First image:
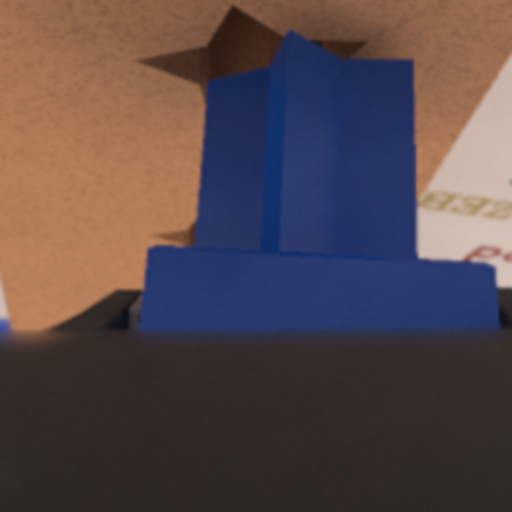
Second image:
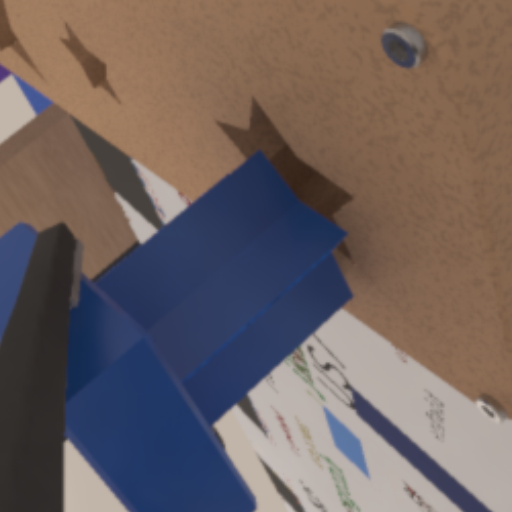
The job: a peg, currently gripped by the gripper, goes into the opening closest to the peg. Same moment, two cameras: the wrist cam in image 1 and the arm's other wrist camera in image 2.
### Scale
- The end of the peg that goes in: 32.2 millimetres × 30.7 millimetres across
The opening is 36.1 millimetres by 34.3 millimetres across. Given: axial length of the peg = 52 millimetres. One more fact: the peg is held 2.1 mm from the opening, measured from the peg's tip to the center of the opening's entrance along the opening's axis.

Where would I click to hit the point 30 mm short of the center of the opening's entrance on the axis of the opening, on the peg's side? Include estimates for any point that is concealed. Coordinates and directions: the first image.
[254, 253]
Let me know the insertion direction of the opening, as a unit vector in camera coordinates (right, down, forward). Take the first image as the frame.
[-0.01, -0.89, 0.46]
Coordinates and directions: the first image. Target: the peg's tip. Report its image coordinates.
[316, 87]
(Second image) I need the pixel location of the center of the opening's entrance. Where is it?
[287, 178]
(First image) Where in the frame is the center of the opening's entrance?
[257, 70]
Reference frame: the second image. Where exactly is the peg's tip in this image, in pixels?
[292, 221]
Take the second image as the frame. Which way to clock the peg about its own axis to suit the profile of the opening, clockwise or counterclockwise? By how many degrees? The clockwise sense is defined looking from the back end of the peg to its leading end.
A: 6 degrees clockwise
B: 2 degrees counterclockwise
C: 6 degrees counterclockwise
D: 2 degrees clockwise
A
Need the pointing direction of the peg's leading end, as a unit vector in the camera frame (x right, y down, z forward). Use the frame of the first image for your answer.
[0.03, -0.87, 0.49]
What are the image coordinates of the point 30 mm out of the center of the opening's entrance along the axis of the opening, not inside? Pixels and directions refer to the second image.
[153, 293]
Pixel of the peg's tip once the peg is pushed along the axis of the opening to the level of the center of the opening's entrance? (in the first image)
[316, 75]
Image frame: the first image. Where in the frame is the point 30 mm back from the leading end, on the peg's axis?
[311, 268]
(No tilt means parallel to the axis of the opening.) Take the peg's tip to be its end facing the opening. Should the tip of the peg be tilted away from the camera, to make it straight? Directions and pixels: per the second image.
No
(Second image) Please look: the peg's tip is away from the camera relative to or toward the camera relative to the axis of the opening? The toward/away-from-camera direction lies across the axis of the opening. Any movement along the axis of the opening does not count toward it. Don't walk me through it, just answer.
away
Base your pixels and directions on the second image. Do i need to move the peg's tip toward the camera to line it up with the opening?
yes
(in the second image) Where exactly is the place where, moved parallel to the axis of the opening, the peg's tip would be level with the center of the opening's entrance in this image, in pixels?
[300, 214]
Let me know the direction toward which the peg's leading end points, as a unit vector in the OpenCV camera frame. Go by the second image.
[0.76, -0.60, 0.23]
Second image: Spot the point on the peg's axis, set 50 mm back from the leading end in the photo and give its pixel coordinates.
[71, 411]
